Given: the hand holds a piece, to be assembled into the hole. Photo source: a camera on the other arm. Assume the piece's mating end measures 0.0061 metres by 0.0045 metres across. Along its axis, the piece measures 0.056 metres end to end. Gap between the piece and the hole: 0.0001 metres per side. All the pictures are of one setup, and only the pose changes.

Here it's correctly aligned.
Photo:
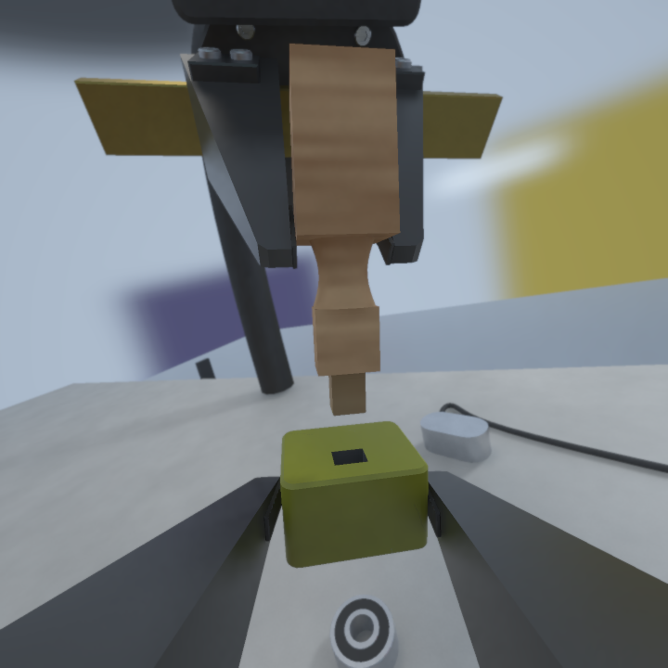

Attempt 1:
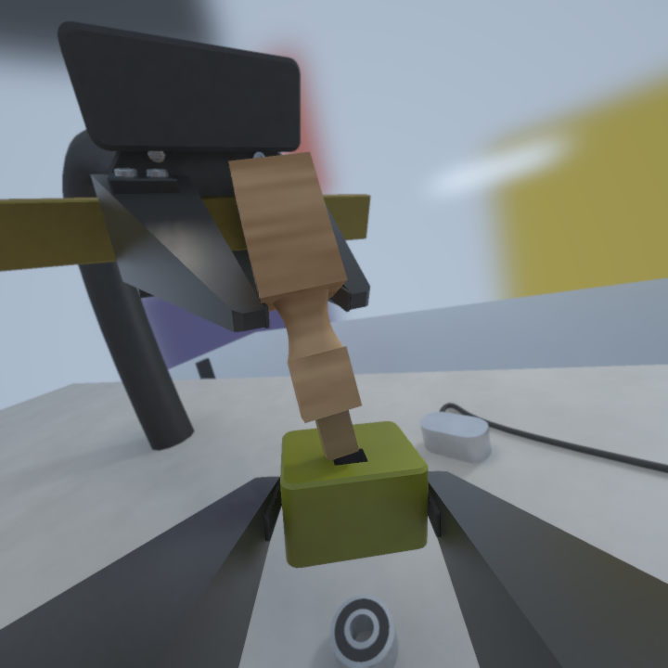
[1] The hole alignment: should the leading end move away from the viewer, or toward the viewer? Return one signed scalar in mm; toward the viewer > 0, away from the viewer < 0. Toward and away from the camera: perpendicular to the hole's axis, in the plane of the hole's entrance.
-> -0.7
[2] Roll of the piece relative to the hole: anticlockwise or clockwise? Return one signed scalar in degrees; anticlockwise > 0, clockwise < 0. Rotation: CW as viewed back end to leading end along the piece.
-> 6

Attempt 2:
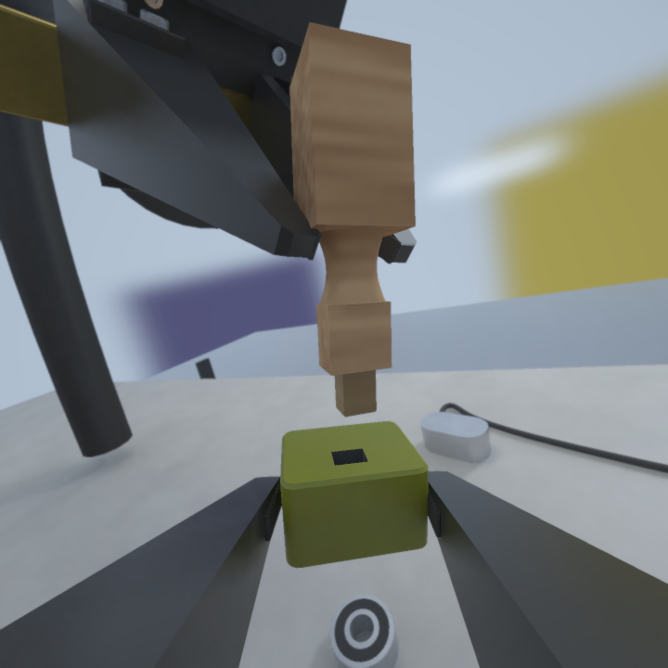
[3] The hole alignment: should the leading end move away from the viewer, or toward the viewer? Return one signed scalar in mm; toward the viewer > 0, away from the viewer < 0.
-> -2.0
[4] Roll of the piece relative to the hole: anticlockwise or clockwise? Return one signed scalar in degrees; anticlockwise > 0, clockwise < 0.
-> 10

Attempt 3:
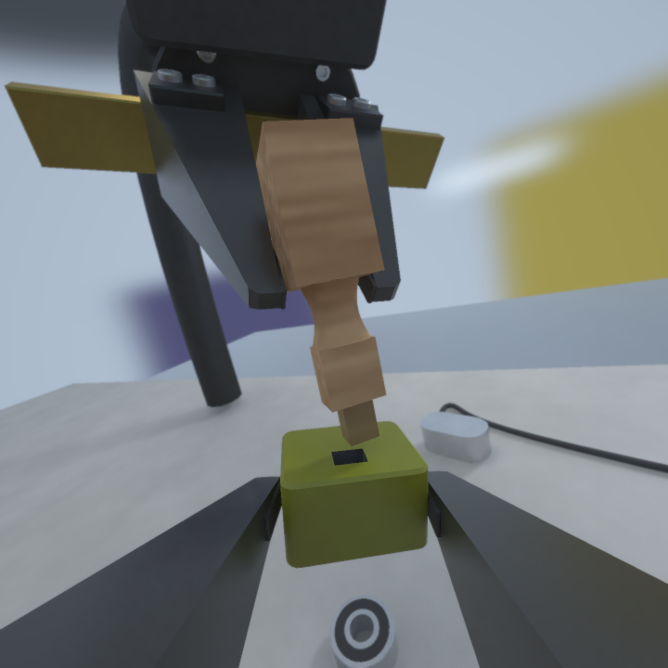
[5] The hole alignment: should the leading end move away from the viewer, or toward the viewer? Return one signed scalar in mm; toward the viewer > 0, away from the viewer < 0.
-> 2.0
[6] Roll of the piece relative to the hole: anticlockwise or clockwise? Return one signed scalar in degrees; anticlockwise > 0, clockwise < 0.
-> 11

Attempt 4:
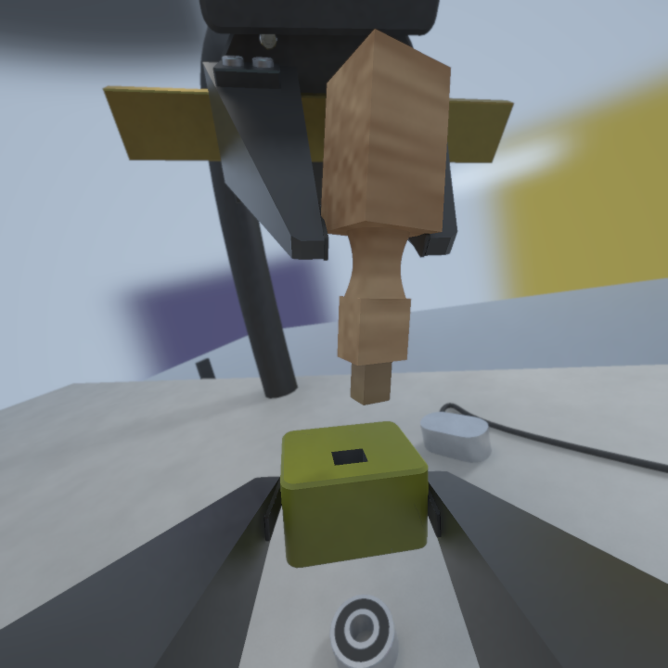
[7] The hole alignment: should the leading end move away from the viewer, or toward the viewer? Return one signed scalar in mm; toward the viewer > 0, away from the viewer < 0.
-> 1.7
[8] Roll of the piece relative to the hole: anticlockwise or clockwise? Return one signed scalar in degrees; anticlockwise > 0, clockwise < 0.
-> 21

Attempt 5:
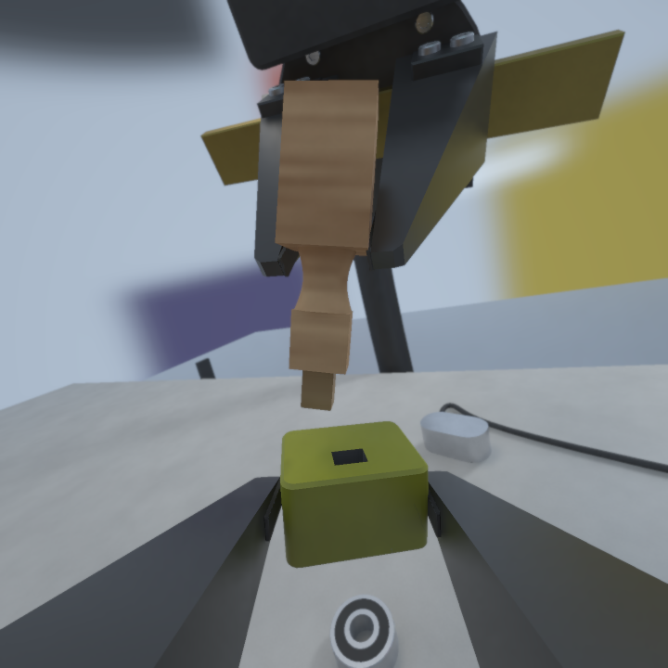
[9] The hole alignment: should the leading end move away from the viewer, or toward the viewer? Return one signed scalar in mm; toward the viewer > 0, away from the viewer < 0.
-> 5.1
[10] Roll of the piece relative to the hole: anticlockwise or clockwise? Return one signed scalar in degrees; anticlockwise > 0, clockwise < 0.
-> -15

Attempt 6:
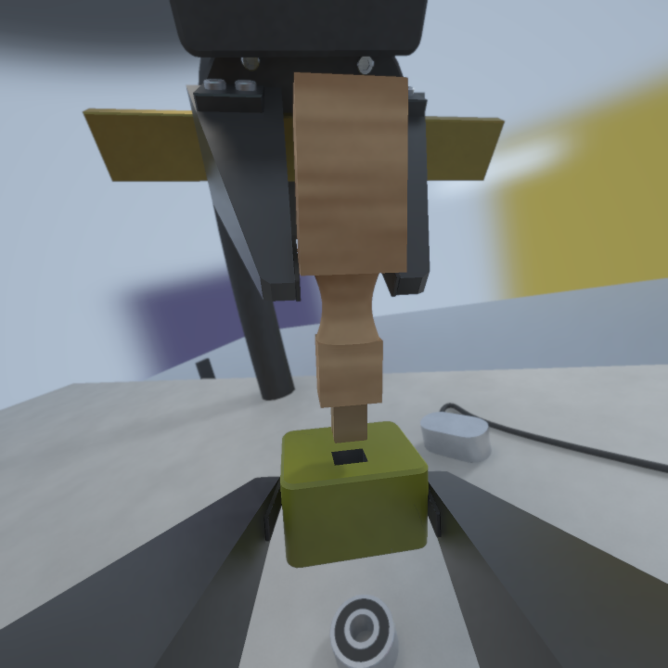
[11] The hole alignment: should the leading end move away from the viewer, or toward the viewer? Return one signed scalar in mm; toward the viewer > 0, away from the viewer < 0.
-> 0.1
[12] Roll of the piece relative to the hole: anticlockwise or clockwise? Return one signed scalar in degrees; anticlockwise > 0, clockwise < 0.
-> -1

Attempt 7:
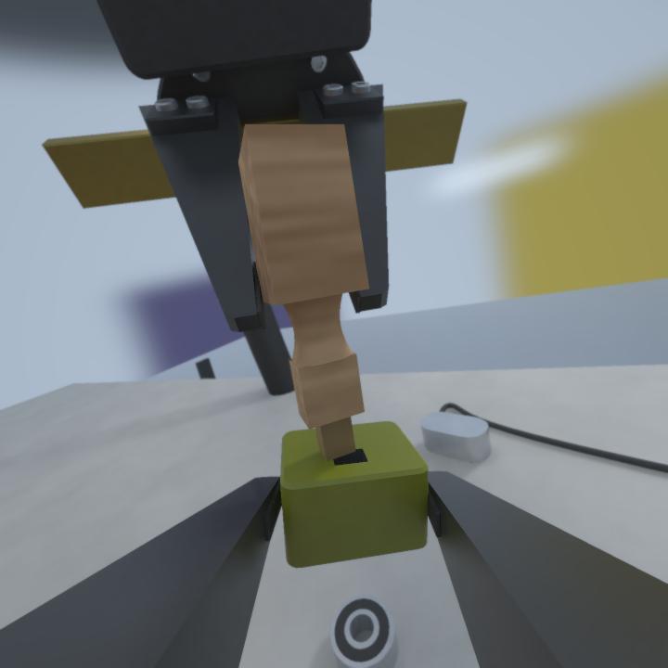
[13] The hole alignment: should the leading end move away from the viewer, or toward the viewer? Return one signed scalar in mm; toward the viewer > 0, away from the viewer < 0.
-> 1.3
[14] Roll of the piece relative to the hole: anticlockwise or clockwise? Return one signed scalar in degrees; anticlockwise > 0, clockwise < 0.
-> 12
